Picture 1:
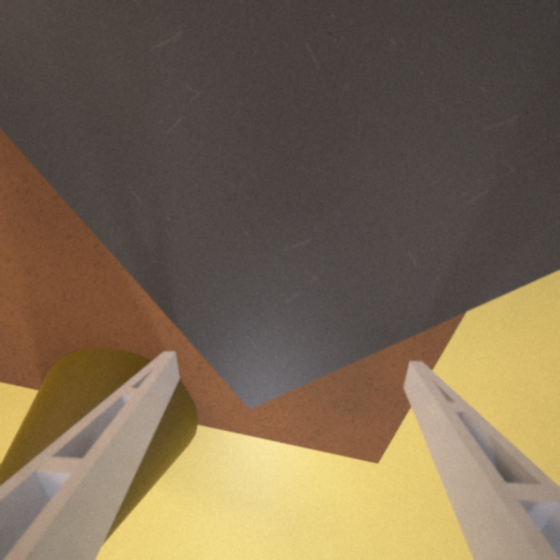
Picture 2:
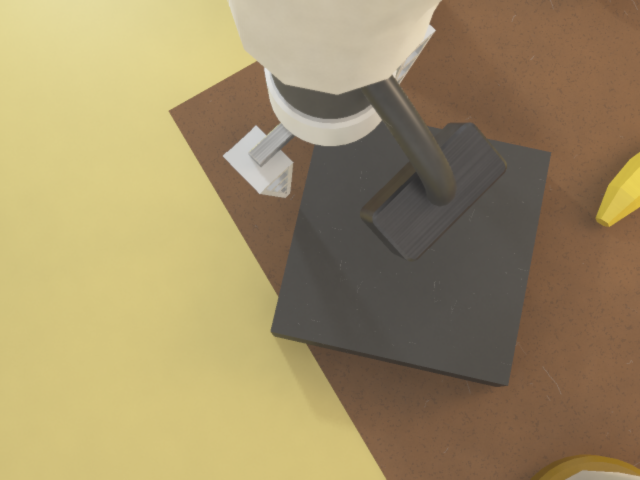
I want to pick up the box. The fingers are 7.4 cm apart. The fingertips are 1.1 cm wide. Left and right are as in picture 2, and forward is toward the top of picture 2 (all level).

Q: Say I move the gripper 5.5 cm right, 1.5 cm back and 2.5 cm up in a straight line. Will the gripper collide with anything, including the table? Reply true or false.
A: false
